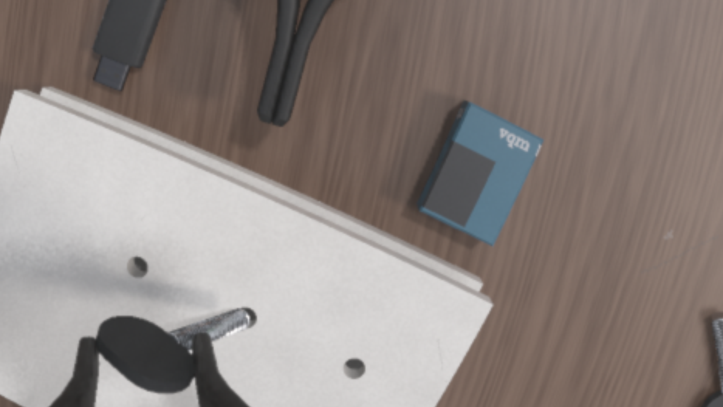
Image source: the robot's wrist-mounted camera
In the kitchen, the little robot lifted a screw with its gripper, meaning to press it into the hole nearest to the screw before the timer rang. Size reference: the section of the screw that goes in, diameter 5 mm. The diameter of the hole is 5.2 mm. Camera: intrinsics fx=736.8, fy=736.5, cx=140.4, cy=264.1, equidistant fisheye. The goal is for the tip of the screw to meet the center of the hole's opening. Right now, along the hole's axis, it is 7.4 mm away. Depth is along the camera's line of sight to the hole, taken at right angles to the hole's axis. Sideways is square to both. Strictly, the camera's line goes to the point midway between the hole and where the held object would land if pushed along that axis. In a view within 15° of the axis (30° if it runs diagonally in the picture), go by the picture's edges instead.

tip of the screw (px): (240, 318)
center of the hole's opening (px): (245, 317)
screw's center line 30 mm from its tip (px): (142, 354)
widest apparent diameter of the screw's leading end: 22 px
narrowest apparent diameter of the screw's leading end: 17 px
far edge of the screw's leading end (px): (237, 327)
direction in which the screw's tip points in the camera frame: [0.71, -0.17, 0.69]
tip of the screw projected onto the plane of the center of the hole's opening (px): (246, 308)

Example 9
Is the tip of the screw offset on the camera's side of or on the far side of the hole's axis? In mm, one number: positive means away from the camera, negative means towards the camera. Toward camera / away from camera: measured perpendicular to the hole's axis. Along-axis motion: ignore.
-2.2

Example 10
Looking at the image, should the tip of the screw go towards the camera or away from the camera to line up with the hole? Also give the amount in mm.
away, 2.2 mm
